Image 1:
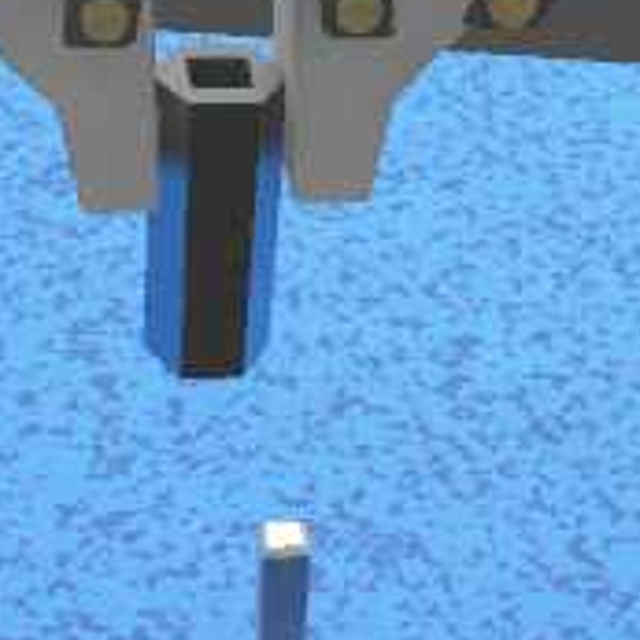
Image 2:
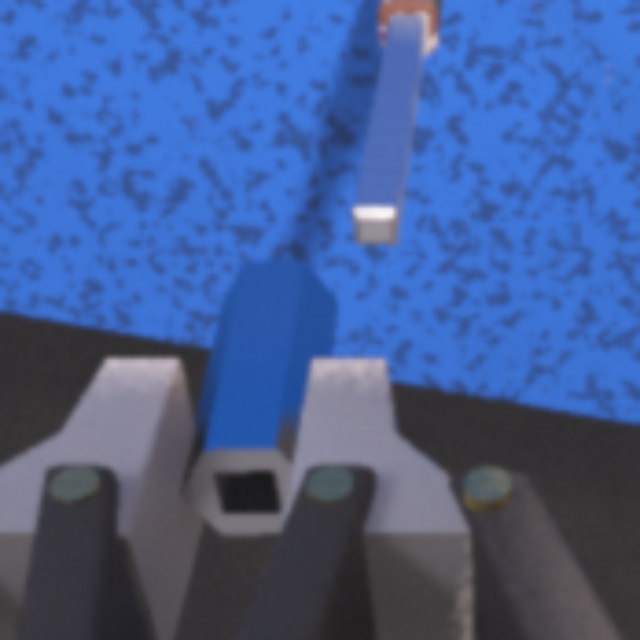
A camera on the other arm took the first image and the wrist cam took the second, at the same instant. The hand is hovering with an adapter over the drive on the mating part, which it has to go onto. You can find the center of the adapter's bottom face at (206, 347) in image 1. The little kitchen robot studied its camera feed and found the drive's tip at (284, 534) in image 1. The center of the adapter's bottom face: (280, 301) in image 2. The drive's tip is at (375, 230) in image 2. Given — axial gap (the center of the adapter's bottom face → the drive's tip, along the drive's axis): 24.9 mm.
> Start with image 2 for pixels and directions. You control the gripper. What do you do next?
Tilt the adapter's back end 3° to the left, pivoting on its leading end. Move the adapter 11 mm to the right and 3 mm away from the viewer. Then guide it straight on.
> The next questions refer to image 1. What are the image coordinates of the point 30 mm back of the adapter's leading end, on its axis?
(217, 112)
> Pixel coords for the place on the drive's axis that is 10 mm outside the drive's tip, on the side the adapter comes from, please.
(286, 471)
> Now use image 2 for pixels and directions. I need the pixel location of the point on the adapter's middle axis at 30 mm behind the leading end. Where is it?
(253, 464)
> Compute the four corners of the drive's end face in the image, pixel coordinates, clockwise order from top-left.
(355, 214), (392, 215), (393, 245), (358, 245)
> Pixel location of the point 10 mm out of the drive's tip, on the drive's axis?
(368, 270)
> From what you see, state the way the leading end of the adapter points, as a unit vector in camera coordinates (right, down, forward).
[-0.04, -0.66, 0.75]
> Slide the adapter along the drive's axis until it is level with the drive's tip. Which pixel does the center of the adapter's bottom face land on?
(305, 197)
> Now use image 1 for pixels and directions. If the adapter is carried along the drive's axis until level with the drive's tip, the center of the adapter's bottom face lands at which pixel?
(206, 511)
